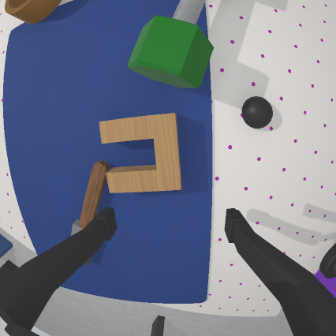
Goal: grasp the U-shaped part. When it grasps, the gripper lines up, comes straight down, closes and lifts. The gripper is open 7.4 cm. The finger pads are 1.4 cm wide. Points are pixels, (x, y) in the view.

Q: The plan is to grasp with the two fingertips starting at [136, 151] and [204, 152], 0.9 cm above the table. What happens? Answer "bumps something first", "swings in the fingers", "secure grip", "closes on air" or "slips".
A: secure grip
